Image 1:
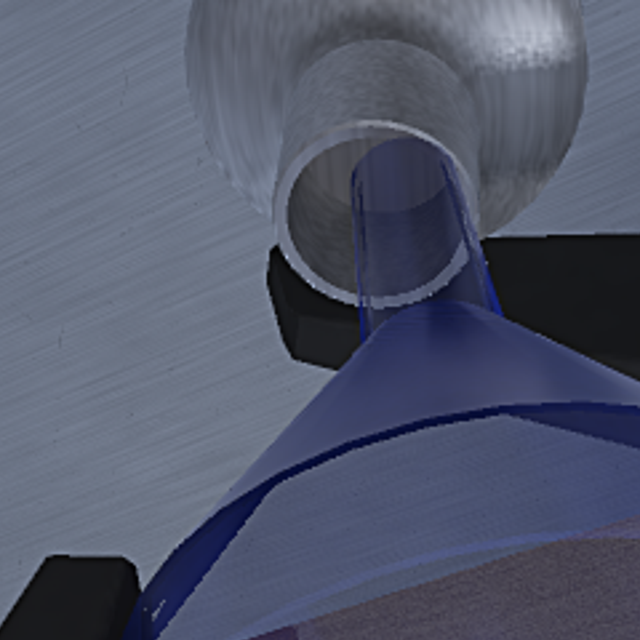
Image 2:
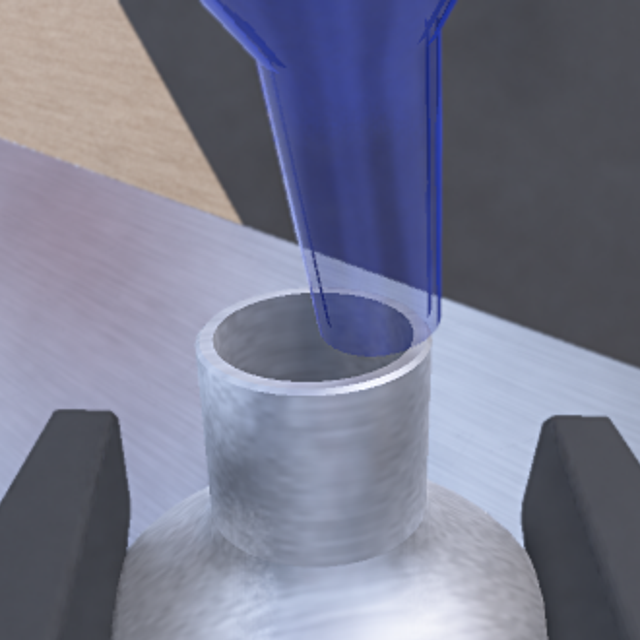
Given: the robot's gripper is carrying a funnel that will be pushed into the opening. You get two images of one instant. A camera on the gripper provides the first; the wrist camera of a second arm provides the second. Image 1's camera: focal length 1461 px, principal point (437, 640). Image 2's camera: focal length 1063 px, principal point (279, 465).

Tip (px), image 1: (404, 184)
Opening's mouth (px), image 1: (375, 220)
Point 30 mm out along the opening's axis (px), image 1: (360, 400)
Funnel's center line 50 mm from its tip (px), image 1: (480, 583)
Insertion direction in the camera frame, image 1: [0.01, -0.72, 0.69]
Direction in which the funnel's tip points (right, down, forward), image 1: [-0.13, -0.81, 0.58]
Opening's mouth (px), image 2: (312, 333)
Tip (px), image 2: (379, 318)
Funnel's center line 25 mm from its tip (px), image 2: (345, 31)
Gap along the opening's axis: 2.2 mm
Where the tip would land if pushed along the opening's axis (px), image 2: (379, 341)
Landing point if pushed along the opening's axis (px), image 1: (404, 172)

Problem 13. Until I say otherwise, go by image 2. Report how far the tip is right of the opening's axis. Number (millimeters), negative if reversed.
5.9

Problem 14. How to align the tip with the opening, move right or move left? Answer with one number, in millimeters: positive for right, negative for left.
-5.9

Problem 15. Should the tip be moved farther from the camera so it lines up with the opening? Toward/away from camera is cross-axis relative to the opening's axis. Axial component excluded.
Yes

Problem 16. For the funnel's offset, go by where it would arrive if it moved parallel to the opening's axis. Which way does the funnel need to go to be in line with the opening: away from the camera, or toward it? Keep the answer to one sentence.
It needs to go away from the camera.

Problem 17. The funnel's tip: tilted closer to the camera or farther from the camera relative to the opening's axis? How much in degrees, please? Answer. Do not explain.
Farther, 10°

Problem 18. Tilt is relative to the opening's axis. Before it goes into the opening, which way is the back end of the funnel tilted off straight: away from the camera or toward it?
The back end is tilted 10° toward the camera.

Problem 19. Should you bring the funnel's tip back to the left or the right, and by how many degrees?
The left, 6°

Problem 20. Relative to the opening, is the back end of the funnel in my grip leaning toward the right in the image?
No

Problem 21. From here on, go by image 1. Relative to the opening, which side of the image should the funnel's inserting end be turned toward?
Right

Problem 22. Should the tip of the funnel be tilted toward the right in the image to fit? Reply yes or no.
yes

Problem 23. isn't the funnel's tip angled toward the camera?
yes

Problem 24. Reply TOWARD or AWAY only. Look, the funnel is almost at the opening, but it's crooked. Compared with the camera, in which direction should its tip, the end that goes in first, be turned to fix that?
AWAY
